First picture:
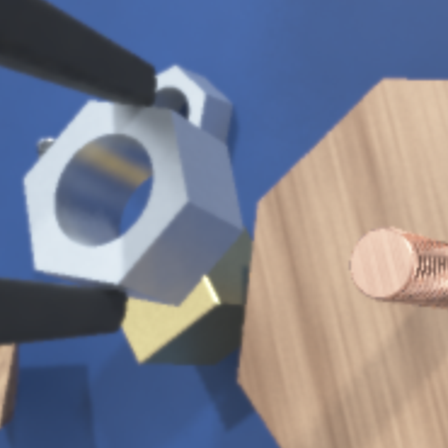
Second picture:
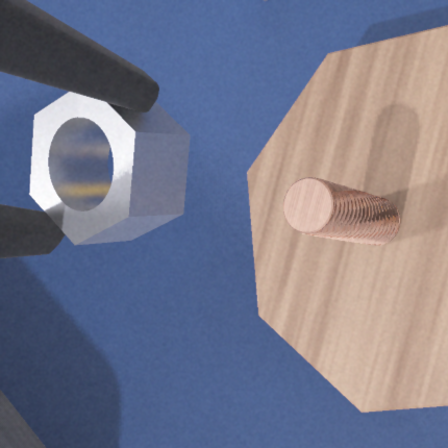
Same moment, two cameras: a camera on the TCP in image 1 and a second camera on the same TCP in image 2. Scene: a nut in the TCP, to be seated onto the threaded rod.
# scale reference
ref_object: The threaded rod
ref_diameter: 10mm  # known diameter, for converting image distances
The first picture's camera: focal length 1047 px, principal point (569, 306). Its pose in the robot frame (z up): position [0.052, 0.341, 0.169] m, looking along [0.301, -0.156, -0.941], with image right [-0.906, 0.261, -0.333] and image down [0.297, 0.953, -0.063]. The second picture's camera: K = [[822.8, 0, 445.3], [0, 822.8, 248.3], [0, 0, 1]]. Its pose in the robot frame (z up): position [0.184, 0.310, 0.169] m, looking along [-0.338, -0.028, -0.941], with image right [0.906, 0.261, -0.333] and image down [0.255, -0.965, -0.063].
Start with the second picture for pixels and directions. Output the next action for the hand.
Swing the nut's tail end 9° toward the top of the picture and 5° to the near side, pivoting on its leading end. Then guide it straight on.
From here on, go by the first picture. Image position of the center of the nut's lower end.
(166, 220)
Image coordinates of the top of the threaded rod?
(380, 263)
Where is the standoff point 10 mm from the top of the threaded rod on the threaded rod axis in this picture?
(340, 255)
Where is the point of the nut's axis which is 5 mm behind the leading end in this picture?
(130, 202)
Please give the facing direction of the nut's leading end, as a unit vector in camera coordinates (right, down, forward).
[0.30, 0.24, 0.92]
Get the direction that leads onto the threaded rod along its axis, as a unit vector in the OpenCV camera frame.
[0.33, 0.06, 0.94]
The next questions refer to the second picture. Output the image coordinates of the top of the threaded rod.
(307, 205)
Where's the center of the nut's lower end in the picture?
(138, 165)
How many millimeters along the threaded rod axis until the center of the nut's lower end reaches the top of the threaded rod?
41.3 mm
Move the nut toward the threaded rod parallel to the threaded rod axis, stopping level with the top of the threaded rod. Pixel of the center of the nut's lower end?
(306, 204)
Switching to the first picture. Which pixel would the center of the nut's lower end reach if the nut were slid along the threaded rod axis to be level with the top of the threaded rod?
(382, 263)
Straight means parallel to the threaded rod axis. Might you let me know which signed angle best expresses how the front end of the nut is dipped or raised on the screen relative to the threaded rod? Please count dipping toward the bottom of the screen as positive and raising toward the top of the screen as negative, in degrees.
+10°
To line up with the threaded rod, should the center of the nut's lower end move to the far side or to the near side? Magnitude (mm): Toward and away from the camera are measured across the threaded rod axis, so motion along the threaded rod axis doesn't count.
0.2 mm to the far side
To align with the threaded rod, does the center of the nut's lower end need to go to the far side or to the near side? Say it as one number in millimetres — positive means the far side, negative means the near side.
0.2
